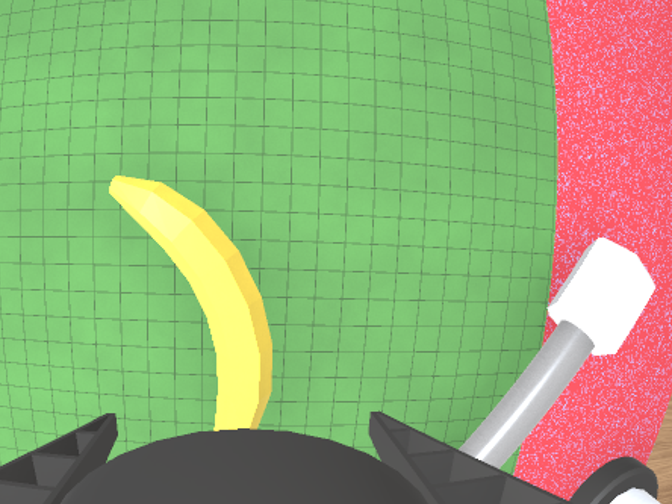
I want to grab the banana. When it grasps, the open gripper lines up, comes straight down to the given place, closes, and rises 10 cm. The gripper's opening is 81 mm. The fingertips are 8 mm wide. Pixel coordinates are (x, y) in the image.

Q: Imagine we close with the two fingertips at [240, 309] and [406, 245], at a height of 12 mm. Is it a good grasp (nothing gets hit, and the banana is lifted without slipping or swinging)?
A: No.
